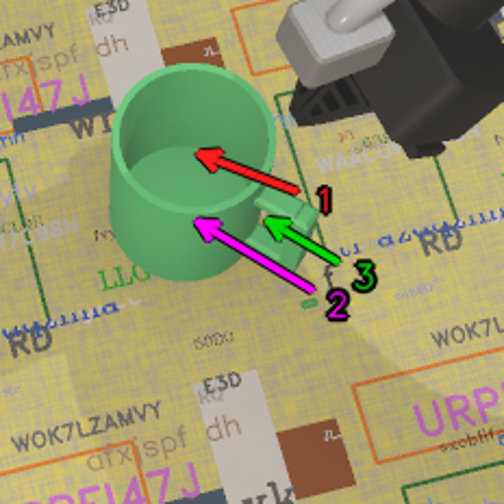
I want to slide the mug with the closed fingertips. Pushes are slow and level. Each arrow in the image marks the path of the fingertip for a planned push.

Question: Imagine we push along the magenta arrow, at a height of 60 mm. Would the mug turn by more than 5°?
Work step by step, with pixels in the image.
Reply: The push goes from (311, 289) to (198, 222).
In the image, it goes mostly left.
The center of mass is at (198, 187). Projected to the push's height, it's at (201, 171).
The push's line passes below the center of mass.
Pushing left, below the center of mass, turns it clockwise.
Answer: Yes.
